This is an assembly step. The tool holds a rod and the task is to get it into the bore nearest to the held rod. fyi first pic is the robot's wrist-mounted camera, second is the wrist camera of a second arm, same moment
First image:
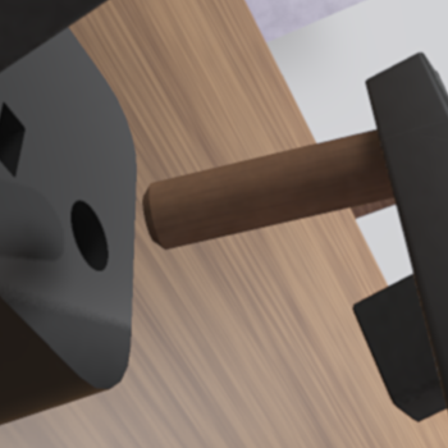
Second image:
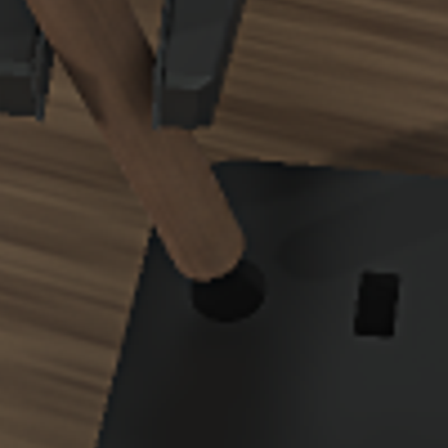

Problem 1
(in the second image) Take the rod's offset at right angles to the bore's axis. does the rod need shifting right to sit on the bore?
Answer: yes
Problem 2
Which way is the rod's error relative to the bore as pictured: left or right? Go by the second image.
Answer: Left
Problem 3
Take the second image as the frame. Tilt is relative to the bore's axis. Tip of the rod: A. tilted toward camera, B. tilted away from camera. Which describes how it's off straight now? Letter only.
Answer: A
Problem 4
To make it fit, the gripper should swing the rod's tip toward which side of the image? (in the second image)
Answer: Left
